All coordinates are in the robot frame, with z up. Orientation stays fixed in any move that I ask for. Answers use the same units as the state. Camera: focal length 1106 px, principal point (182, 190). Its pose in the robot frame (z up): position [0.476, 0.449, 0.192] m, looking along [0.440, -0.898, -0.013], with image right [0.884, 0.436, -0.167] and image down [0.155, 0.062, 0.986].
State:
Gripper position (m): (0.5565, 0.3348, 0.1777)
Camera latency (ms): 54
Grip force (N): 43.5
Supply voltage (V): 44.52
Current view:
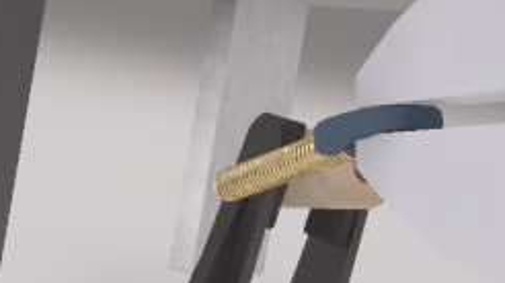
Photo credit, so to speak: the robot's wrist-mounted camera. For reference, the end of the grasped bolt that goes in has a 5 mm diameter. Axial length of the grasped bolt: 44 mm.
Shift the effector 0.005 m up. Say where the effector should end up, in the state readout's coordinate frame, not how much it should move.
(0.5565, 0.3348, 0.1827)
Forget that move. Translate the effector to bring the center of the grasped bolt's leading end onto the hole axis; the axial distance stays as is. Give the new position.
(0.5837, 0.3320, 0.1703)
